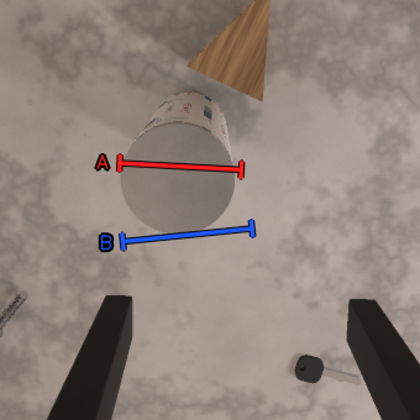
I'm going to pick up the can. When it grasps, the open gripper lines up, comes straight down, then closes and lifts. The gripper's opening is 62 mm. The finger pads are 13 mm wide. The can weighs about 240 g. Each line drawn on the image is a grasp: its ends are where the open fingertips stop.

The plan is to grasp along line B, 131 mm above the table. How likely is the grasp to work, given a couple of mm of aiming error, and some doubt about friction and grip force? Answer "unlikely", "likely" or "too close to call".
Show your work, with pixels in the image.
Open fingertips: (122, 241) and (252, 228)
Way in: clear.
The fingers overlap it by 3 mm from their tips.
They meet a corner or a slope.
That's too steep for friction to hold.
Answer: unlikely
